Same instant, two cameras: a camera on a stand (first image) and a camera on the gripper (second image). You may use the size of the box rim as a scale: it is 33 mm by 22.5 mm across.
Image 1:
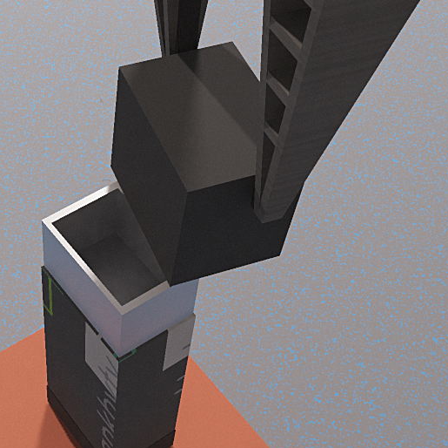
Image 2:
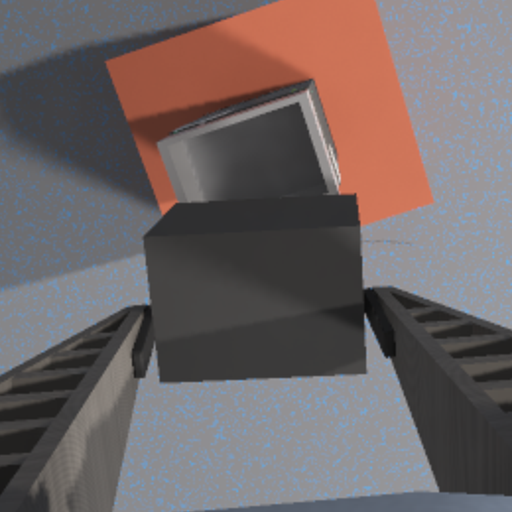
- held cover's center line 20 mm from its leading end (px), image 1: (203, 153)
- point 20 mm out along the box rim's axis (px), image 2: (239, 182)
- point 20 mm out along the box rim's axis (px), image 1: (122, 188)
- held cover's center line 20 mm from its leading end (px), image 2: (262, 287)
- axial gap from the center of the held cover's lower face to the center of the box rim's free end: 0.8 mm
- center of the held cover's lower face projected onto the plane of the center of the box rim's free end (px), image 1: (191, 212)
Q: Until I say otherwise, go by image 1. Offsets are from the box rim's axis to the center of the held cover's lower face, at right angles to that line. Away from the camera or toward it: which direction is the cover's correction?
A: Toward the camera.
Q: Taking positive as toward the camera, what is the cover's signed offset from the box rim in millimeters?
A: -11.9 mm
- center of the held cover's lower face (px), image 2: (270, 261)
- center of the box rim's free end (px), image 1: (119, 244)
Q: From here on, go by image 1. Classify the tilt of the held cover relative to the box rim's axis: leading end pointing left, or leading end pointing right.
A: left
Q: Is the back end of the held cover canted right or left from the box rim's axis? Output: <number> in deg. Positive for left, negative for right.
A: -2
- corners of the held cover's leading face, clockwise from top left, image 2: (175, 202), (356, 193), (362, 318), (188, 326)
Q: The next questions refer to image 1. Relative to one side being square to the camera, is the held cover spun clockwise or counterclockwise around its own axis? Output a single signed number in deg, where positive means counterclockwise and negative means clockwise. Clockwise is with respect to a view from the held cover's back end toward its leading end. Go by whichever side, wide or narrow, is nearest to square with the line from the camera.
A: 32
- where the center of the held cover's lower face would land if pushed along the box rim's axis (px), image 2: (270, 260)
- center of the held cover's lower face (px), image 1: (192, 210)
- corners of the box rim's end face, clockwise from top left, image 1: (41, 220), (117, 180), (201, 269), (122, 315)
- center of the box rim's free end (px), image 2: (248, 169)
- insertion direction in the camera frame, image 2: [0.02, -0.27, 0.96]
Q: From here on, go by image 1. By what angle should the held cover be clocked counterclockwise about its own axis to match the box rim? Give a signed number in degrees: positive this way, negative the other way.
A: 15
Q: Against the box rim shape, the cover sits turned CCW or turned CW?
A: CW
